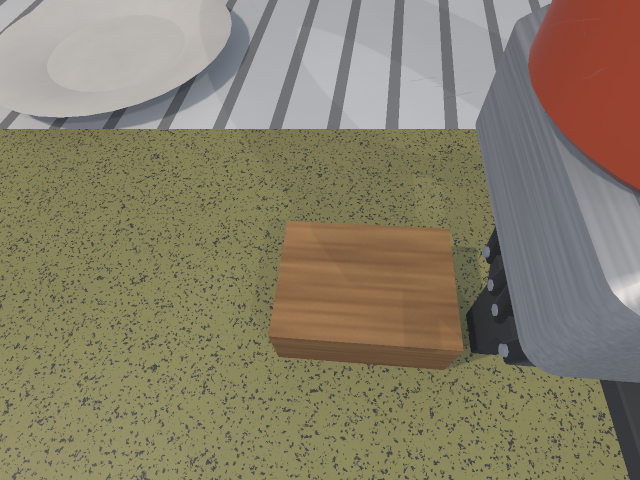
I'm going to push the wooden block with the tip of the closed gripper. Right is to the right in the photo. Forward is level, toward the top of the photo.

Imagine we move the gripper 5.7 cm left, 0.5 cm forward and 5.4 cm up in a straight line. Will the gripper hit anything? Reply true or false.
true
